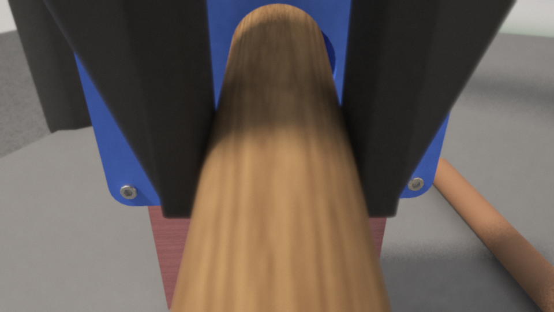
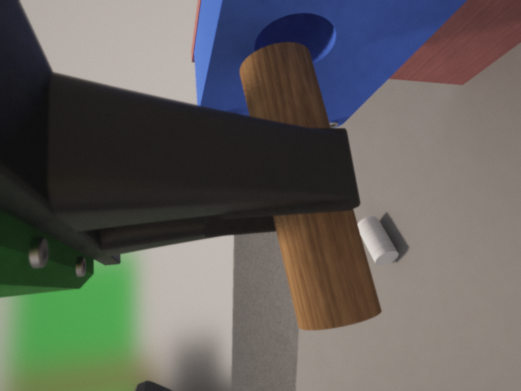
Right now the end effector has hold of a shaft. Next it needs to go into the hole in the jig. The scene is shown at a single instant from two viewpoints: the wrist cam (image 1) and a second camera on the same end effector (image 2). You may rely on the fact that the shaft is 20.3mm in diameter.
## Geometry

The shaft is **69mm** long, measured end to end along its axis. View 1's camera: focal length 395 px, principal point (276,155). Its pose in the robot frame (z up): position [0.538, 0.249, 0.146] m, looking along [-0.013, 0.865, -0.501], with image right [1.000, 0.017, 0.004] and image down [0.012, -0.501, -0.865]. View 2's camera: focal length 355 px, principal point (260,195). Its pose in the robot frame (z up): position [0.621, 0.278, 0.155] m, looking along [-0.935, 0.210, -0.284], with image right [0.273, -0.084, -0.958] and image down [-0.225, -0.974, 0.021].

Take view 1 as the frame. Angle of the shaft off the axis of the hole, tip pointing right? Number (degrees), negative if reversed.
5
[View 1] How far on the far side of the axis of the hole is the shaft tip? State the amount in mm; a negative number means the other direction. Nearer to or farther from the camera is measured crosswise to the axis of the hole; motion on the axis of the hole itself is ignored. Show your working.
View 1: tip at (277,51), hole at (288,69)
View 2: tip at (274,65), hole at (294,44)
Let g be the gap along the axis, d the offset away from view 1's camera, and s the offset to the right in view 1
s ≈ -1.4 mm
In view 1 it looks -4.2 mm out along the axis: 0.32 g + 0.95 d + 0.02 s = -4.2
In view 2 it looks 4.2 mm out along the axis: 0.79 g + 0.14 d - 0.6 s = 4.2
Solving: g = 5.4 mm, d = -6.2 mm
Answer: -6.2
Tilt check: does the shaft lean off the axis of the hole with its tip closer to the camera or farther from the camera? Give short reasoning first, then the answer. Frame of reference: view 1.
If it were straight, the shaft would be seen about 16° from end-on
It's seen about 23° from end-on
Its rear end leans 23 - 16 = 7° farther from the camera, so its tip points closer to the camera
Answer: Closer
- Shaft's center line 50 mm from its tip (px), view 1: (279,225)
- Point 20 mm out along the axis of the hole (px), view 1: (296,101)
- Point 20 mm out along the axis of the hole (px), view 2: (304,107)
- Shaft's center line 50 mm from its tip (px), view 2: (319,240)
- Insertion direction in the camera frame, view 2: [-0.10, -0.96, 0.28]
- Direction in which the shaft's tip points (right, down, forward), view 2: [-0.22, -0.96, 0.19]
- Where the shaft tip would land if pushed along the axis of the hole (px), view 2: (272,49)
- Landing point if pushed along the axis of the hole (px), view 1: (276,45)
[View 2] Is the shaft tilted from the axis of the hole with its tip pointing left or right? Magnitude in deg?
Left, 6°
